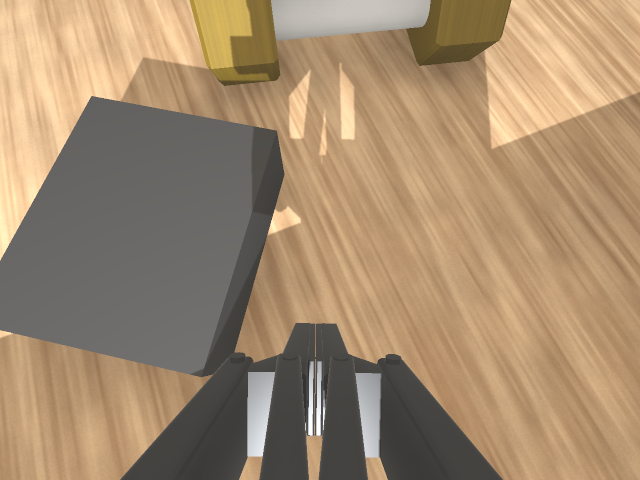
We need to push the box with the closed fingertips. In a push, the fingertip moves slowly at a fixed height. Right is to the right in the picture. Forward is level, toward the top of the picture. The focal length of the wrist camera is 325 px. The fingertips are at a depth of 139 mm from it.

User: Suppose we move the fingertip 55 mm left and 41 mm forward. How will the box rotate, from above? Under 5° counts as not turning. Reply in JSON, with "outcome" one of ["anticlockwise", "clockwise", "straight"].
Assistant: {"outcome": "straight"}
